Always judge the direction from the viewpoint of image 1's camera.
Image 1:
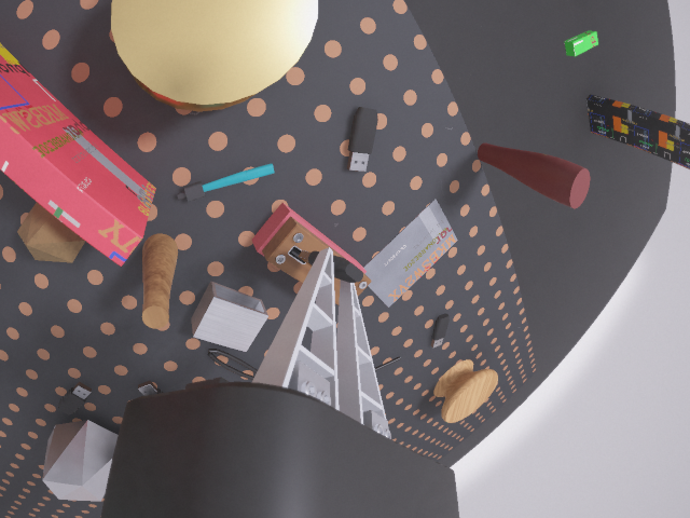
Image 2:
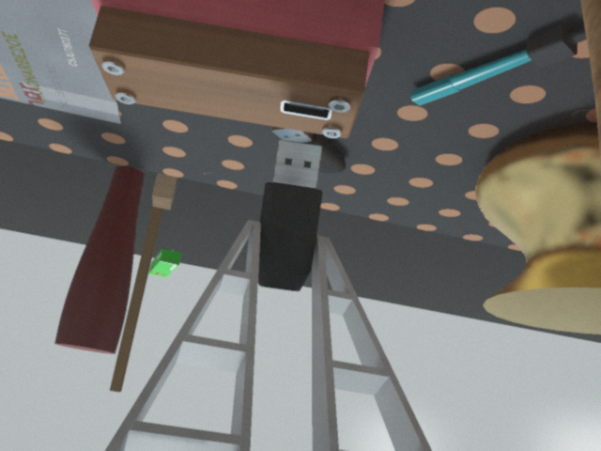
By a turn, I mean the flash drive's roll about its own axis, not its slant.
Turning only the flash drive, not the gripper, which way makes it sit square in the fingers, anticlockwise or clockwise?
Clockwise
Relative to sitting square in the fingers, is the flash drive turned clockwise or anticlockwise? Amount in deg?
Anticlockwise, 9°
